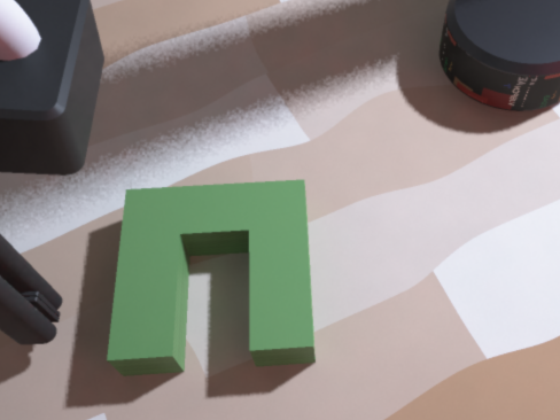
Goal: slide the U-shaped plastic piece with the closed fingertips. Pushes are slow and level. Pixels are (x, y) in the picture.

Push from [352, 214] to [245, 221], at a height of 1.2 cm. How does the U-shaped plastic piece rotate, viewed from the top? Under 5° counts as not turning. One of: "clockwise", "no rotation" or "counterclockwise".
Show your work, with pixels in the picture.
In the picture, it goes mostly left.
The center of mass is at [218, 264].
The push's line passes above the center of mass.
Pushing left, above the center of mass, turns it counterclockwise.
Answer: counterclockwise
